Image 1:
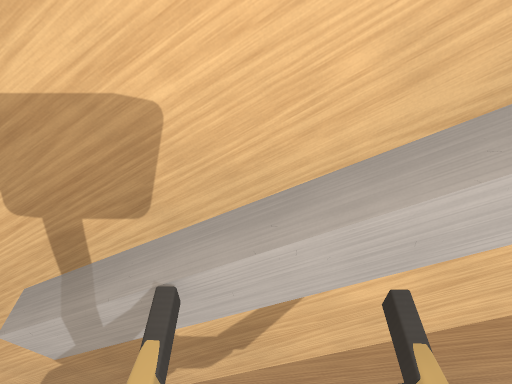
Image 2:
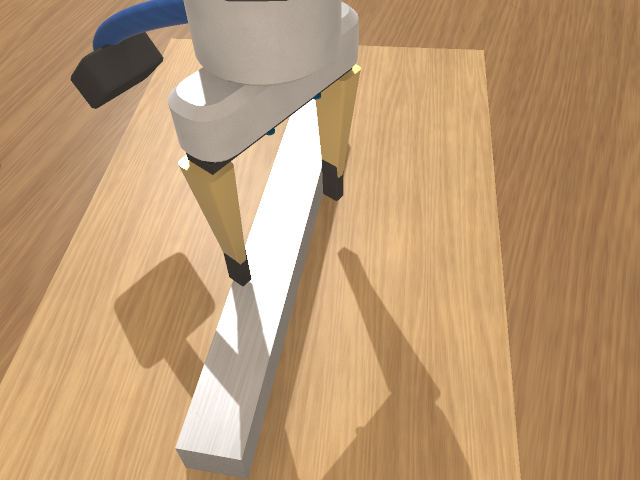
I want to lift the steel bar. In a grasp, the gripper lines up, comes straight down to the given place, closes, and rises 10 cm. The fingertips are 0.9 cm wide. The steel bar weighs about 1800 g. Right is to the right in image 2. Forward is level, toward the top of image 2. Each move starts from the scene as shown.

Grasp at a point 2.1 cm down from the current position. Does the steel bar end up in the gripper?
No

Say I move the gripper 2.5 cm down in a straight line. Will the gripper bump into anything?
Yes
